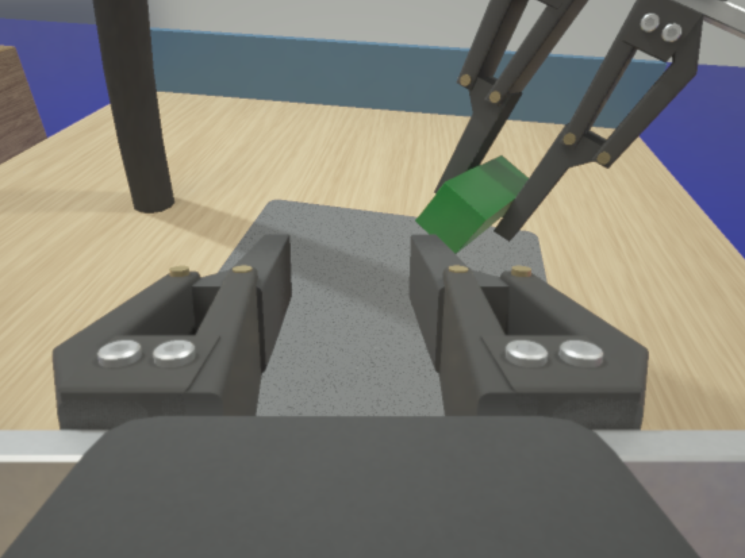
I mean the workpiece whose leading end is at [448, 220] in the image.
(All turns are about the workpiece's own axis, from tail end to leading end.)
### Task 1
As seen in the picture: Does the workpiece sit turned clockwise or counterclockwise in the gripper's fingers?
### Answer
clockwise
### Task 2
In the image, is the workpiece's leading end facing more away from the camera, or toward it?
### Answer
toward
